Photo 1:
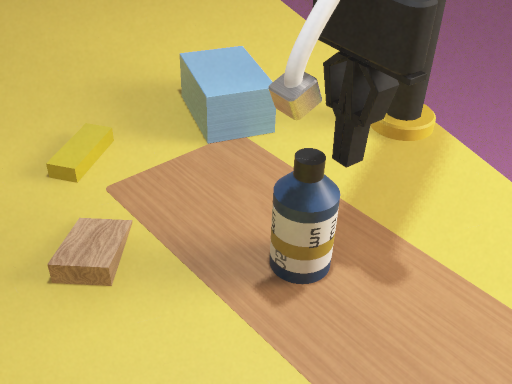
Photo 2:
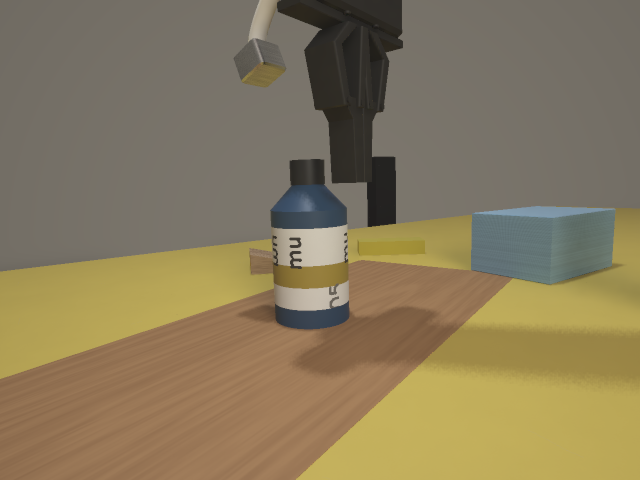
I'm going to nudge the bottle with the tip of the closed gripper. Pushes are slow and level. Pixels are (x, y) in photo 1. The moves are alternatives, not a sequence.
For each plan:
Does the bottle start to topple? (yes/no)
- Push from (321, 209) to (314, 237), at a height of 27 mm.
no
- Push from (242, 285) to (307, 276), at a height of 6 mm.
no
